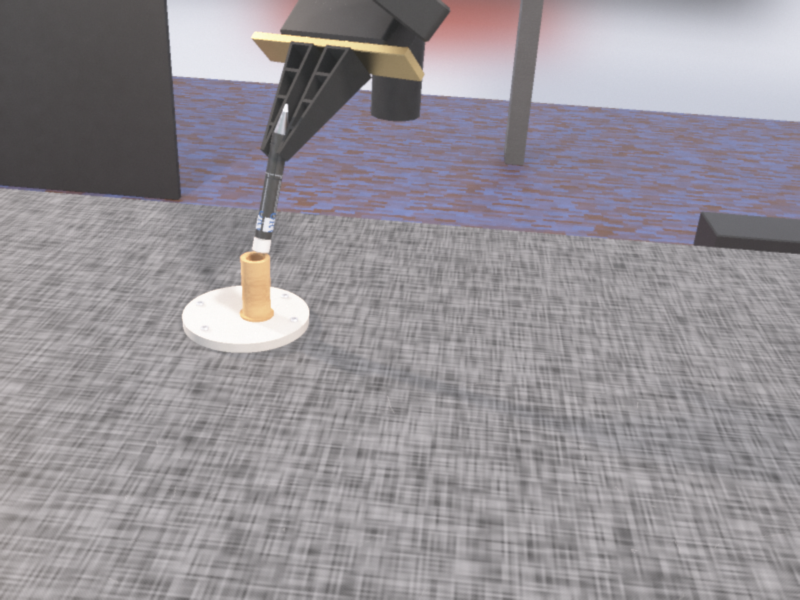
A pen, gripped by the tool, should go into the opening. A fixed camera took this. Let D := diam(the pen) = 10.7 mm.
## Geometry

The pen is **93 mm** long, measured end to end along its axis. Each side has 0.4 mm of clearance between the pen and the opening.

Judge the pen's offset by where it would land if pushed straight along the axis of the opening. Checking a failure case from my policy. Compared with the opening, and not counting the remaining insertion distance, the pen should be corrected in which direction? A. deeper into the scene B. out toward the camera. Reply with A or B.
B
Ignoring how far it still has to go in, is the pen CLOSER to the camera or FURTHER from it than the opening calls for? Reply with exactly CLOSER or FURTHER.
FURTHER
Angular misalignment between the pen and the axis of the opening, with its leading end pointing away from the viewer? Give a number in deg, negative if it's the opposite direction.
-10
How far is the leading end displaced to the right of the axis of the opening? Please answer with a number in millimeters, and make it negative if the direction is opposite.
+3.4
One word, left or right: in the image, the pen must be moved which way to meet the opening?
left
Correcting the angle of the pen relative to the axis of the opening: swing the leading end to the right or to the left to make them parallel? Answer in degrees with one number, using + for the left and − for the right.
-11
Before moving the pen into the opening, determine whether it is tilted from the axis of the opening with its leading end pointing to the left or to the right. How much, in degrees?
11° left
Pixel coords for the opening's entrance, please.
[255, 257]
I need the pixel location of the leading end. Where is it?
[260, 251]
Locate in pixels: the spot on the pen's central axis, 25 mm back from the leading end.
[267, 213]
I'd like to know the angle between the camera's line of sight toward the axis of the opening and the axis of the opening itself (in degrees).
66
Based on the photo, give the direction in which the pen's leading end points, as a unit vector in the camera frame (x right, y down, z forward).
[-0.21, 0.94, 0.25]
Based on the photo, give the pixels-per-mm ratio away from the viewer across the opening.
0.6
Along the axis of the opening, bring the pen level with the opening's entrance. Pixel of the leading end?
[260, 255]
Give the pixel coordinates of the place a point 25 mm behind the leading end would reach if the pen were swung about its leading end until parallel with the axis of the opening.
[259, 214]
